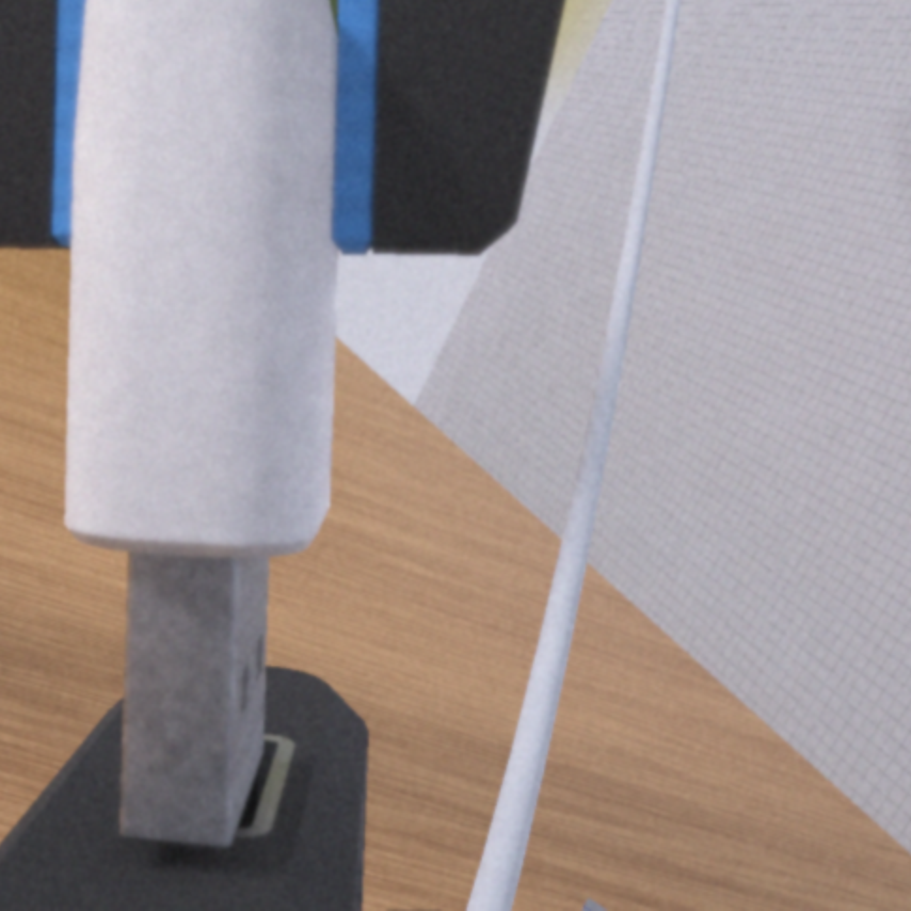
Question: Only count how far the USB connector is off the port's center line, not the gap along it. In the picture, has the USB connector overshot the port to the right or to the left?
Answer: It has overshot to the left.

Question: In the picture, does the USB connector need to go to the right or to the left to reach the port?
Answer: It needs to go to the right.

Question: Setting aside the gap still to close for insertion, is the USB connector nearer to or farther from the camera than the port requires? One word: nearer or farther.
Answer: nearer

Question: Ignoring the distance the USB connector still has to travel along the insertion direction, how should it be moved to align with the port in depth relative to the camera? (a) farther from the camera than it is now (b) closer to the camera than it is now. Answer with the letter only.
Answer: a

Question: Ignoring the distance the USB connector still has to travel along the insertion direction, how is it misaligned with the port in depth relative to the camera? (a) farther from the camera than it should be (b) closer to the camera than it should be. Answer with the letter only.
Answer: b
